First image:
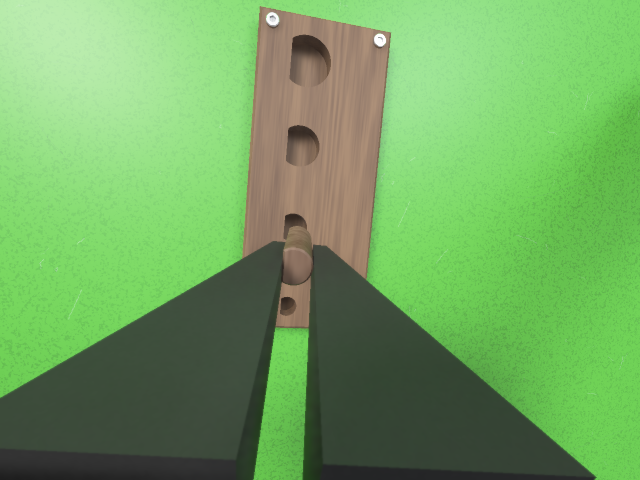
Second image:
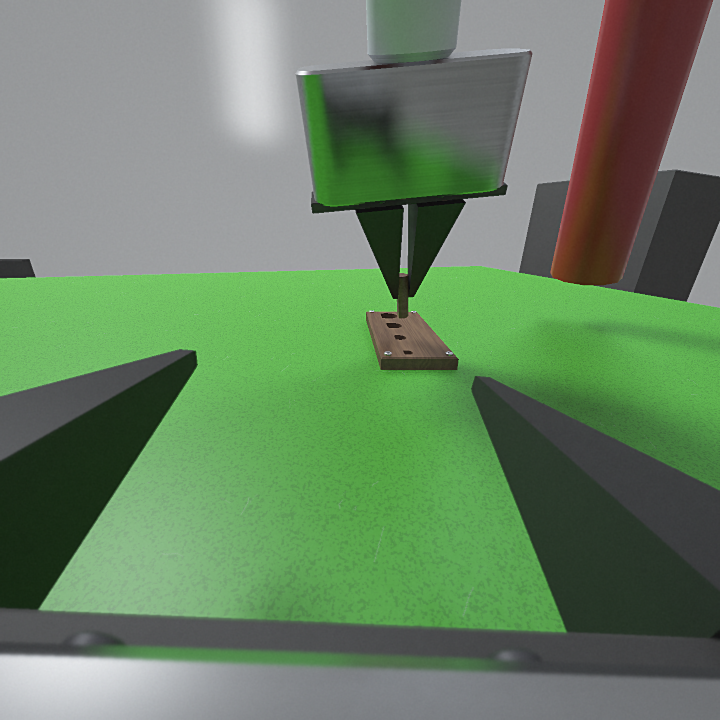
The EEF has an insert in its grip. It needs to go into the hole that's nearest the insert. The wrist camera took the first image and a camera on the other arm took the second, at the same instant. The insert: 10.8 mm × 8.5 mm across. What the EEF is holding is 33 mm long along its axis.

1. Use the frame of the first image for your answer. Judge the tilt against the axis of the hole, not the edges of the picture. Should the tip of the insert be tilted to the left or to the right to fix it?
The tip should be tilted to the left.
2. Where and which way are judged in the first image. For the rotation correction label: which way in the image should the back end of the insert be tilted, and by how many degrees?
Right, 7°
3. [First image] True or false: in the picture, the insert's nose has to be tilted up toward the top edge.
False
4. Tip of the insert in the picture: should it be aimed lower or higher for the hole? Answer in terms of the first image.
lower
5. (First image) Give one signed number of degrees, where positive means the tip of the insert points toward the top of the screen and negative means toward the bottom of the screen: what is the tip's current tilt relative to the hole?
7
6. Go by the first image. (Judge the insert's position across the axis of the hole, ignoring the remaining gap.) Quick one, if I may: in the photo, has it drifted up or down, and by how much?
Down, 3.7 mm
